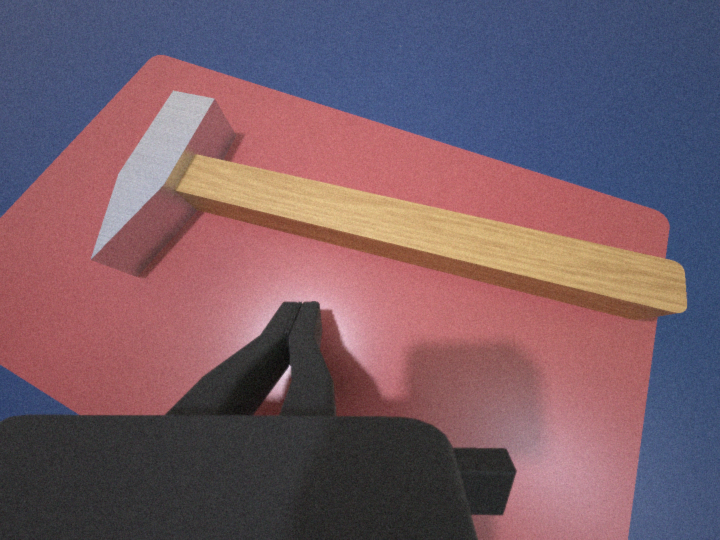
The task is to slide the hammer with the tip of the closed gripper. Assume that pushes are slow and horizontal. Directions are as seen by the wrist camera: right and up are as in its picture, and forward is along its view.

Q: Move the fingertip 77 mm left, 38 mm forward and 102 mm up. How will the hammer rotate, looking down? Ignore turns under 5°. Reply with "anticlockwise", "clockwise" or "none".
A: anticlockwise

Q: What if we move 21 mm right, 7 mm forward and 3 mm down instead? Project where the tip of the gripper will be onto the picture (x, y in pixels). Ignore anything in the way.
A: (346, 320)

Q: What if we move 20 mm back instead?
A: (292, 325)

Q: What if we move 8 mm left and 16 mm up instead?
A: (286, 284)

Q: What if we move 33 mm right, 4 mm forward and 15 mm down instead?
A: (370, 346)
